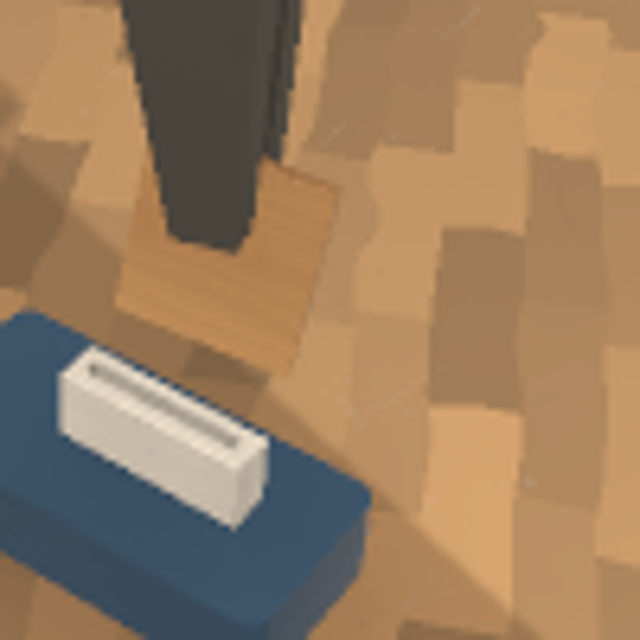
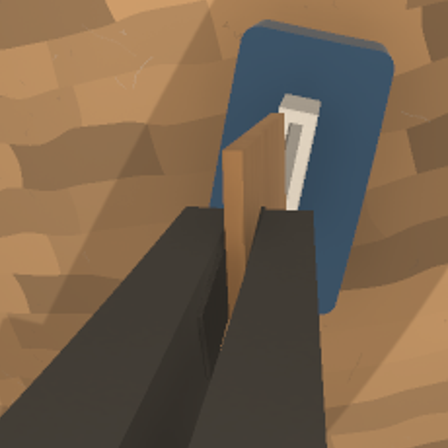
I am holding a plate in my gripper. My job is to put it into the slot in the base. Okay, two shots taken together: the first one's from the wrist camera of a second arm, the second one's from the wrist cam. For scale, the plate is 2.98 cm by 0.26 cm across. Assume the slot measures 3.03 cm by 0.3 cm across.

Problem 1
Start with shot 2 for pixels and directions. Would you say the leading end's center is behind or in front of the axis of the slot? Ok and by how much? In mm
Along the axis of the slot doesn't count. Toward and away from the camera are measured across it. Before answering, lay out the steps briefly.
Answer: Shot 2: leading end at x=279, y=188, slot at x=282, y=185
Shot 1: leading end at x=202, y=338, slot at x=162, y=404
Let g be the gap along the axis, d the offset away from shot 2's camera, and s the offset to the right in shot 2
s ≈ -0.6 mm
In shot 2 it looks 0.8 mm out along the axis: 0.38 g + 0.92 d + 0.01 s = 0.8
In shot 1 it looks 10.7 mm out along the axis: 0.71 g + 0.42 d - 0.56 s = 10.7
Solving: g = 18.6 mm, d = -6.8 mm
=> In front, 6.8 mm
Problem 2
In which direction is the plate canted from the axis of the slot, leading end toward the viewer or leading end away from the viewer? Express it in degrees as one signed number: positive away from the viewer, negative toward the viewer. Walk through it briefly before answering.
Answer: If it were straight, the plate would be seen about 23° from end-on
It's seen about 17° from end-on
Its back end leans 23 - 17 = 6° toward the viewer, so its leading end points away from the viewer
=> 6
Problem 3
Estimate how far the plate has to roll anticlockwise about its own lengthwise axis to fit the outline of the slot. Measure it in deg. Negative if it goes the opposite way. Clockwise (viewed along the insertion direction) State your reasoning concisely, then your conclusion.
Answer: Across its leading end, its midline runs from x=272, y=188 to x=285, y=188
Matched to the slot, that would run from x=272, y=186 to x=285, y=190
So it's rolled about 13° anticlockwise
=> -13
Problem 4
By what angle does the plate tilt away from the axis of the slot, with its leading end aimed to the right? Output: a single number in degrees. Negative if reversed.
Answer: 4
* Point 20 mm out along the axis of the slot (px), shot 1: x=166, y=314
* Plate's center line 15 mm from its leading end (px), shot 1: x=219, y=268
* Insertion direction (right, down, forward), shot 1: [0.00, 0.81, 0.59]
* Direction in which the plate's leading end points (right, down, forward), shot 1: [-0.13, 0.79, 0.60]
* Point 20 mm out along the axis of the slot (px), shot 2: x=272, y=222
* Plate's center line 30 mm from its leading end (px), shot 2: x=247, y=240
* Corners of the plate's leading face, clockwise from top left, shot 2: x=271, y=113, x=284, y=113, x=287, y=259, x=274, y=258
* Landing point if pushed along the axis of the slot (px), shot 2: x=288, y=157
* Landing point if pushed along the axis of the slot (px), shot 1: x=197, y=422
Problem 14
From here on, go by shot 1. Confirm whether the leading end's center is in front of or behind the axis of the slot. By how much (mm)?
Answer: In front, 3.6 mm
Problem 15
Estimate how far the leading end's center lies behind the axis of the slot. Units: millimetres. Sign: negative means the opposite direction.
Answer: -3.6
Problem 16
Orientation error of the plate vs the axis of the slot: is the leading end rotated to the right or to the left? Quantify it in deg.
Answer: Left, 7 degrees
